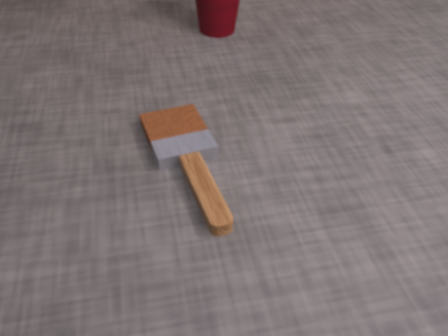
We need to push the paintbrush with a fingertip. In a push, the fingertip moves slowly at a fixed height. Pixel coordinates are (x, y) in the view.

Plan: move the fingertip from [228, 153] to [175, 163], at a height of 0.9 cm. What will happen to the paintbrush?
It slides, and turns clockwise by about 20° (seen from above).
